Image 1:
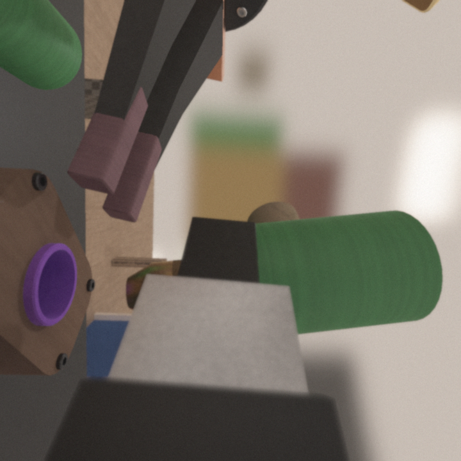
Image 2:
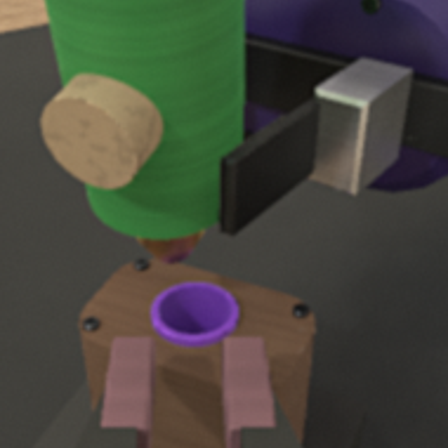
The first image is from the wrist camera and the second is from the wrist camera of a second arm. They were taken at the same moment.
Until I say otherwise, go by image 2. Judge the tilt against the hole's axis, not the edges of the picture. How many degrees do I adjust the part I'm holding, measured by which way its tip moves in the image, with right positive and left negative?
-2°

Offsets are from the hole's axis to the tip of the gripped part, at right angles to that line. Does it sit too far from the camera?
Yes.

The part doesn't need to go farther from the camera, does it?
No, it doesn't.

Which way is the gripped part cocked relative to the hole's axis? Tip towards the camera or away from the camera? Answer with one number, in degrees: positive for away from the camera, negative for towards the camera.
8

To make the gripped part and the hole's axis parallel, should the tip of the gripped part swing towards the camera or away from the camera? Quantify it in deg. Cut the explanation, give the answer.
8° towards
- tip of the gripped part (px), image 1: [129, 292]
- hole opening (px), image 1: [58, 283]
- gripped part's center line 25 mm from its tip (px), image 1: [212, 284]
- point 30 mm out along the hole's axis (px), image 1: [165, 287]
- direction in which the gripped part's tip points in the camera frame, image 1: [-0.99, 0.08, -0.13]
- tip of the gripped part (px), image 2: [172, 250]
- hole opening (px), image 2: [194, 309]
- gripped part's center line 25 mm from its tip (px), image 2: [163, 170]
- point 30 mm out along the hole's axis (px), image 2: [192, 213]
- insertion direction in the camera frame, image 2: [0.02, 0.75, 0.66]
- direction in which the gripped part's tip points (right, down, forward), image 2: [0.06, 0.65, 0.76]
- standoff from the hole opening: 18.5 mm
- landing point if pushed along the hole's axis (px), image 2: [174, 306]
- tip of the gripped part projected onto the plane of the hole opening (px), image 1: [66, 290]

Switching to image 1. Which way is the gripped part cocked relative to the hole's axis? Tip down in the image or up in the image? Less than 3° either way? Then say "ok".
down
